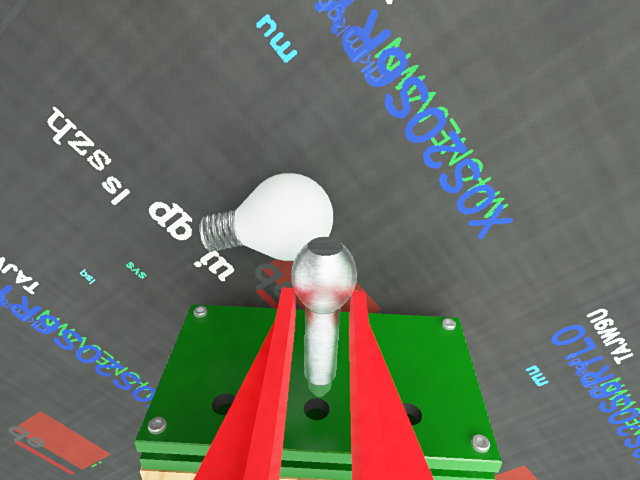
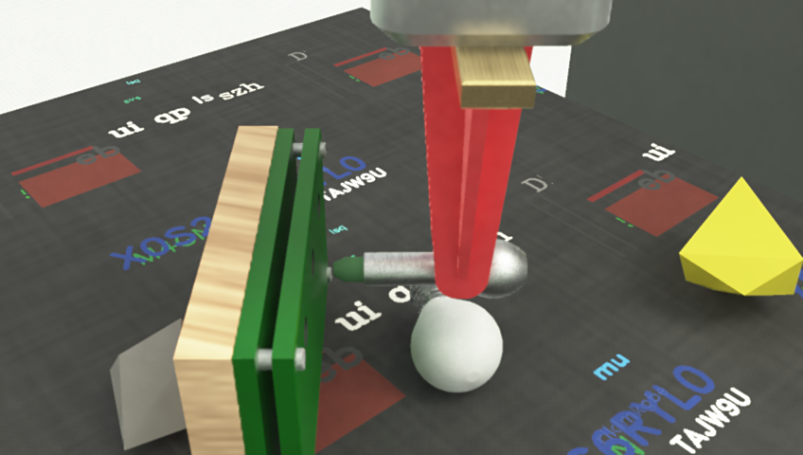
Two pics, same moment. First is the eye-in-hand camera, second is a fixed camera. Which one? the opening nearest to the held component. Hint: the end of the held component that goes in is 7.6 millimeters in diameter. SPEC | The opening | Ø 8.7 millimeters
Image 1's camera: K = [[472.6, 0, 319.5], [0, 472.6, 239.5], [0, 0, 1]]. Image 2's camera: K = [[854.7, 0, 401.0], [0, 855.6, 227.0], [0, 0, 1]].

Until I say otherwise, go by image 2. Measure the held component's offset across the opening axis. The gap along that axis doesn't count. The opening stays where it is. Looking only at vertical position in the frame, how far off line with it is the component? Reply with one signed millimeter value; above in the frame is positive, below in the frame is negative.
-2.1 mm
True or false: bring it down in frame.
False
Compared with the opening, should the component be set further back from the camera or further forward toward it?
Further forward
